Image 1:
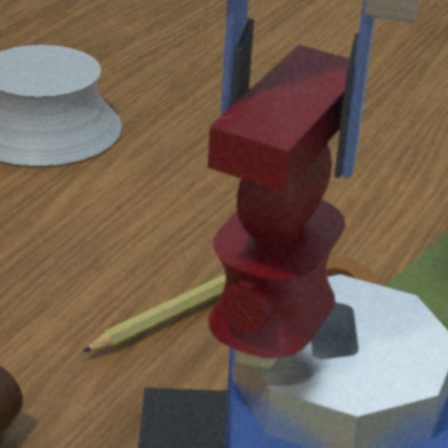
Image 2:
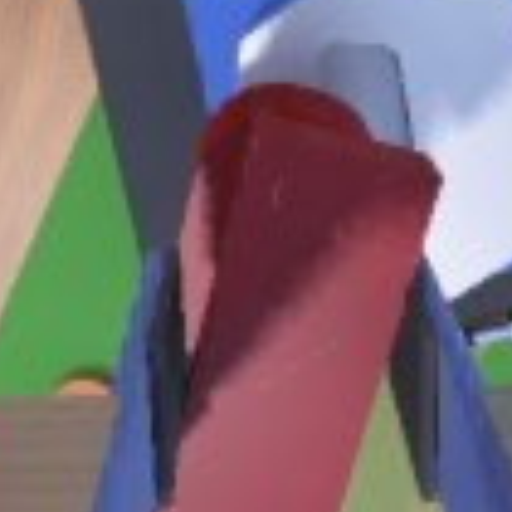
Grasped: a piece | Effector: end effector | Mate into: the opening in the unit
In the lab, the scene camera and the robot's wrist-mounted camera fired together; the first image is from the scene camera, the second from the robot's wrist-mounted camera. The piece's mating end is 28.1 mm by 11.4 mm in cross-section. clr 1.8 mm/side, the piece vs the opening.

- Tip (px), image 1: (269, 342)
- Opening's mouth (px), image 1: (333, 328)
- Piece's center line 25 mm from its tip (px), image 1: (275, 279)
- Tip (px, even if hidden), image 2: (274, 186)
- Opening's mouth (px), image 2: (369, 118)
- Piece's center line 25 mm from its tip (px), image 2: (277, 222)
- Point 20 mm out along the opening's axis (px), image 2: (379, 136)
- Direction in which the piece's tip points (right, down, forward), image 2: [0.01, -0.29, 0.96]
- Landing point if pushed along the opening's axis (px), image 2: (274, 185)
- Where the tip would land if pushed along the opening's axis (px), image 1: (269, 344)
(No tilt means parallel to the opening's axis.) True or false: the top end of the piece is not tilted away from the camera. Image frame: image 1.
True
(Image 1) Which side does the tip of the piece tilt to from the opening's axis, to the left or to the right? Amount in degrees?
Left, 1°
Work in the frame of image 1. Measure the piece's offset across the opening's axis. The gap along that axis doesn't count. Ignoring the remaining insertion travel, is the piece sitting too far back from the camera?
No.
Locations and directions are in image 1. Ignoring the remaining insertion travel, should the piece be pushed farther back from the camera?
Yes.
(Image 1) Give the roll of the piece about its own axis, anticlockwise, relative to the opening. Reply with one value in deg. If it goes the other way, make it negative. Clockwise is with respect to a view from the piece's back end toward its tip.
-26
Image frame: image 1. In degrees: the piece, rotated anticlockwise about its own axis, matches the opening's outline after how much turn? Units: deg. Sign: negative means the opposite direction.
26
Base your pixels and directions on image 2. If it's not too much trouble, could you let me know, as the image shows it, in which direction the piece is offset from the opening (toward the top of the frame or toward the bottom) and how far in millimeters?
Toward the bottom of the frame, 13.3 mm
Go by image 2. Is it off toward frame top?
No
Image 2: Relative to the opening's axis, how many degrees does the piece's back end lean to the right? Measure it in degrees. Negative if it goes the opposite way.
1
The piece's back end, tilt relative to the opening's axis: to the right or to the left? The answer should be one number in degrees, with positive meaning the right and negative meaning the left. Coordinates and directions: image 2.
1
